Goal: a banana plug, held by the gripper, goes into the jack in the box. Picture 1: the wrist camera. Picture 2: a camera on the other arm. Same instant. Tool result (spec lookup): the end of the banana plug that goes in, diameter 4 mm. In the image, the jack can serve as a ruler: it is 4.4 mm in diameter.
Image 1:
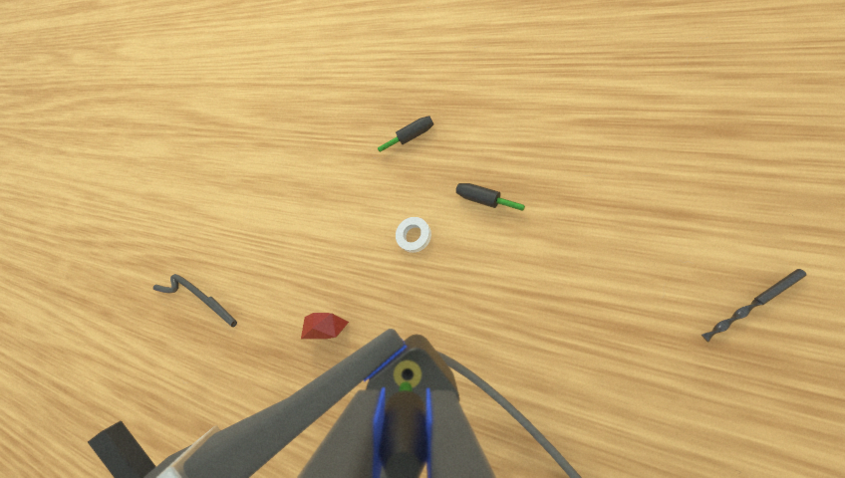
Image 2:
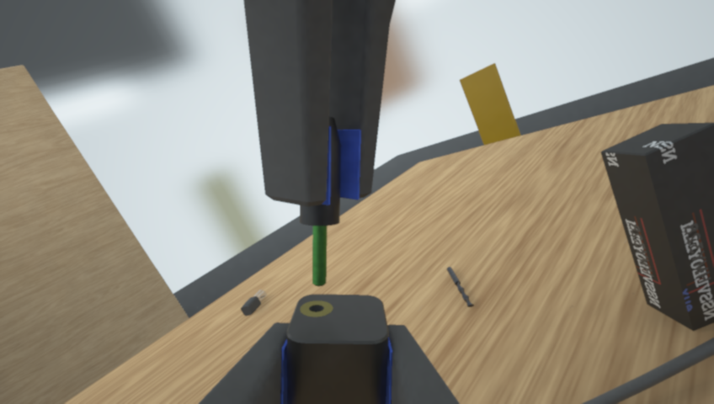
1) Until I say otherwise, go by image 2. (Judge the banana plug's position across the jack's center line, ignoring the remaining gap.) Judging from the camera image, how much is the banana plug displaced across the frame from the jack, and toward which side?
0.8 mm toward the right

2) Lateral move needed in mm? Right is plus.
-0.8 mm

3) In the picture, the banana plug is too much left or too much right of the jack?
Too much right

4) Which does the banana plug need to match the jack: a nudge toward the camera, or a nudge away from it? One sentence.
It needs a nudge away from the camera.

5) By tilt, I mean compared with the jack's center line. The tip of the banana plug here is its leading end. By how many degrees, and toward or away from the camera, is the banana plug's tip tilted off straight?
1.8 degrees, toward the camera.

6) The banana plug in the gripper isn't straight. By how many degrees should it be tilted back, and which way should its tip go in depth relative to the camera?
1.8°, tip away from the camera

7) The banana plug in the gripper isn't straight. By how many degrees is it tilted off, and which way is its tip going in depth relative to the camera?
1.8°, tip toward the camera
